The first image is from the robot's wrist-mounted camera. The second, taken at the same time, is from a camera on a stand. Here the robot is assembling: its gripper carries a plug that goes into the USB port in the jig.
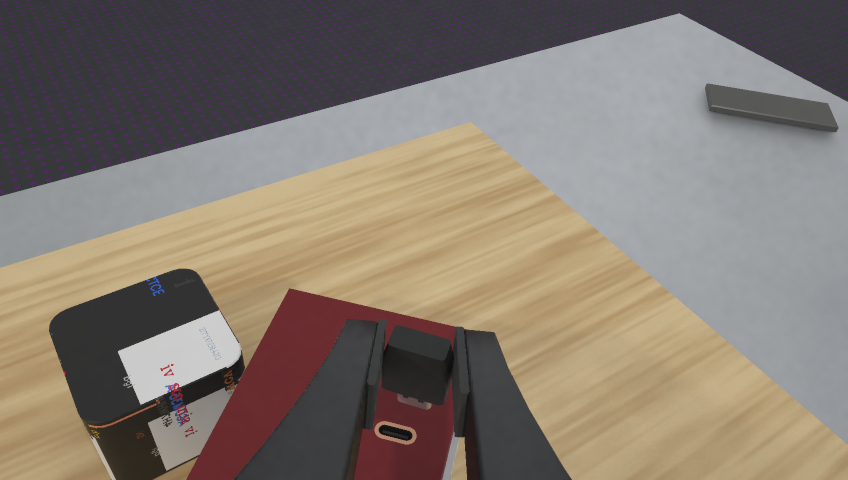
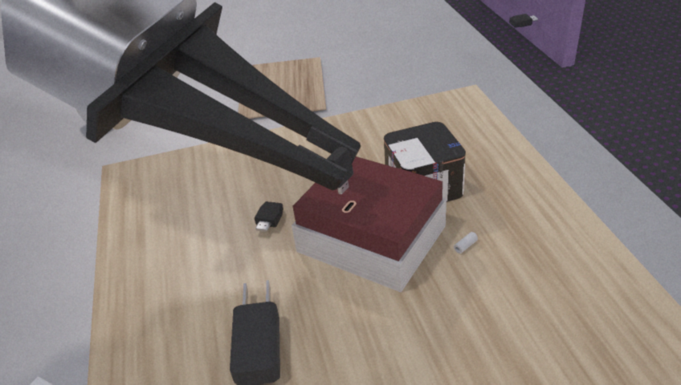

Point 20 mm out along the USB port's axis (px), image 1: (398, 386)
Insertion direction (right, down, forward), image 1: [-0.07, 0.73, 0.68]
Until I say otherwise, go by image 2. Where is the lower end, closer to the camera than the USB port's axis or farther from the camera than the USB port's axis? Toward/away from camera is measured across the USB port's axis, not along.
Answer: Closer
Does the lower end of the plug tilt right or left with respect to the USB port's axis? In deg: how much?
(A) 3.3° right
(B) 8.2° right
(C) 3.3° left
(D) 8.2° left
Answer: A
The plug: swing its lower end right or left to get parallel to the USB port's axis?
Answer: Left
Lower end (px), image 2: (343, 190)
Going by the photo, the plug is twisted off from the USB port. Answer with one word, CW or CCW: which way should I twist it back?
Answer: CCW
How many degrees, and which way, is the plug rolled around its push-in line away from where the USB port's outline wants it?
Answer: 3.2° clockwise.
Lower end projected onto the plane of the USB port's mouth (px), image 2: (345, 210)
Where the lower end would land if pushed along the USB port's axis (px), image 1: (410, 435)
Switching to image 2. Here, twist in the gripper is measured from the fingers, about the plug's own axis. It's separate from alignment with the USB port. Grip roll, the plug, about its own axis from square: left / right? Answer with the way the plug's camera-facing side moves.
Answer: Left
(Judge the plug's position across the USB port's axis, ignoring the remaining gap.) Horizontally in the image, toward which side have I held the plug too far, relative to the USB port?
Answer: The left.
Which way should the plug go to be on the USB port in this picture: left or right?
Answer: right
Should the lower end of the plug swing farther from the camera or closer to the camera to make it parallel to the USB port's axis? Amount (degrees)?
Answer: Farther, 2.1°
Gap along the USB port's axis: 15 mm
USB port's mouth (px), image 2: (349, 206)
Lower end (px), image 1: (414, 401)
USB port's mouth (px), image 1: (395, 432)
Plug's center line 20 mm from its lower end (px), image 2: (338, 160)
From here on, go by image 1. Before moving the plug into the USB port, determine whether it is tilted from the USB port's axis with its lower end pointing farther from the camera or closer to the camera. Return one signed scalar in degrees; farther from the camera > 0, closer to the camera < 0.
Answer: 3.9
